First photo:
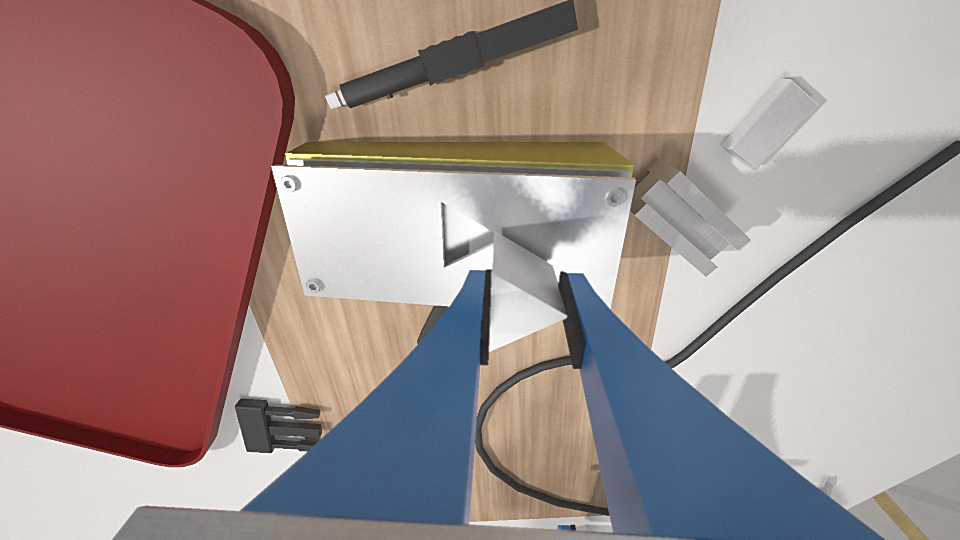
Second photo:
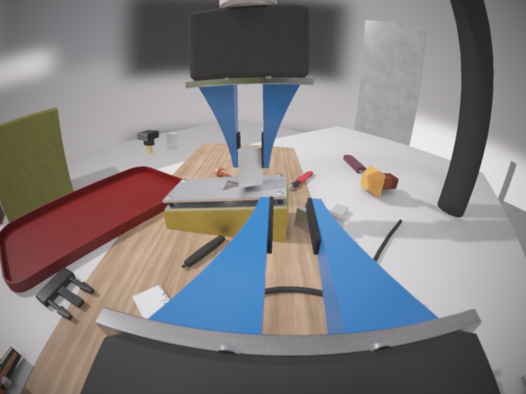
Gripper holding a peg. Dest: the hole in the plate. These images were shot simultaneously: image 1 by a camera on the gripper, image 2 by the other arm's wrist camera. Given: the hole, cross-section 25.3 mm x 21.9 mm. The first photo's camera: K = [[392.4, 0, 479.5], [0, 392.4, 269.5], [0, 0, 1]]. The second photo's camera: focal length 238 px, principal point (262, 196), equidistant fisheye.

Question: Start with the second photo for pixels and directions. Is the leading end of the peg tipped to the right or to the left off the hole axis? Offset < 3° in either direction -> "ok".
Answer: left
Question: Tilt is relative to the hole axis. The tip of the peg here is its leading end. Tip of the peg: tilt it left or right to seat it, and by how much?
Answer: Right by 5°
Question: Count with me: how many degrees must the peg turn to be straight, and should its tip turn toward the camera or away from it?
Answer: 5 degrees, away from the camera.
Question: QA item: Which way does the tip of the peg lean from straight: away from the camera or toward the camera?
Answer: The tip leans 5° toward the camera.
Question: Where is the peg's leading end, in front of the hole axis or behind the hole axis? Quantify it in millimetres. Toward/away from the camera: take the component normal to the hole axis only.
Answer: 11.3 mm in front
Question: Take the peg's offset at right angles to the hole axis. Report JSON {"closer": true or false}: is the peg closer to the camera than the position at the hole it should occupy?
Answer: {"closer": true}
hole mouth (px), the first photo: (462, 237)
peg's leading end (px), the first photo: (513, 264)
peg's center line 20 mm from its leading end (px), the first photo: (514, 289)
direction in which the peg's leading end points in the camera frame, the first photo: [0.05, -0.39, 0.92]
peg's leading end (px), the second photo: (248, 184)
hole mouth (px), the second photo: (232, 184)
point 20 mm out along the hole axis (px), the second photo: (229, 165)
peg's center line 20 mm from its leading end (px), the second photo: (247, 163)
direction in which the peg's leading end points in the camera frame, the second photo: [0.00, 0.93, 0.36]
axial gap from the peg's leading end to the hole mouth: 3.3 mm
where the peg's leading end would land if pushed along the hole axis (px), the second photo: (248, 187)
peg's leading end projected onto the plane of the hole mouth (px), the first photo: (513, 259)
